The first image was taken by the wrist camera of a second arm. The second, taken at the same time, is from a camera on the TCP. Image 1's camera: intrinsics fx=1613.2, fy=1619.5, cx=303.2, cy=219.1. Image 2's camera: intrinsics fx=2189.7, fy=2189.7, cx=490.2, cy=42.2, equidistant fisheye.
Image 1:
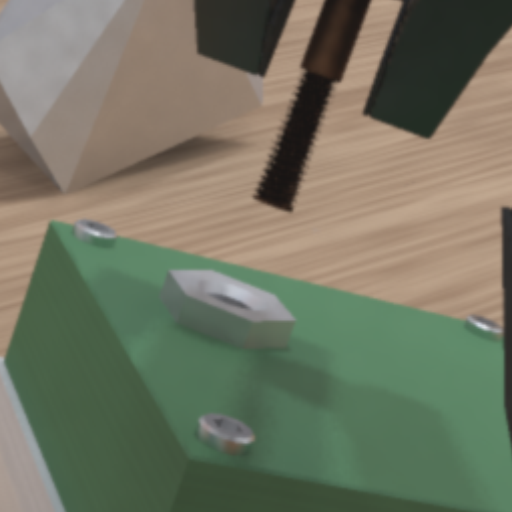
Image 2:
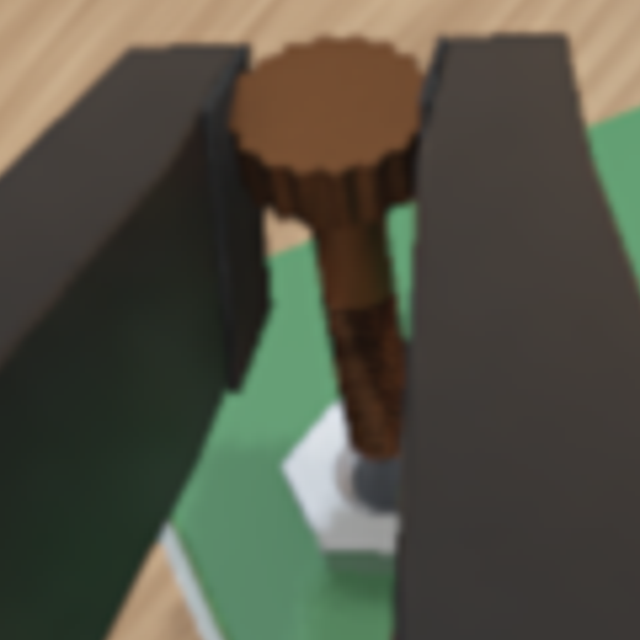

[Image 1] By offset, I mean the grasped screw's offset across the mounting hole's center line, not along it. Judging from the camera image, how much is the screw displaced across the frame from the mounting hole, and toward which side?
1.0 mm toward the right
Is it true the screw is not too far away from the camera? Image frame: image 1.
Yes
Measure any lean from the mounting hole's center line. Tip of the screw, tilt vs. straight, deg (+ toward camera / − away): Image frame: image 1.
7°
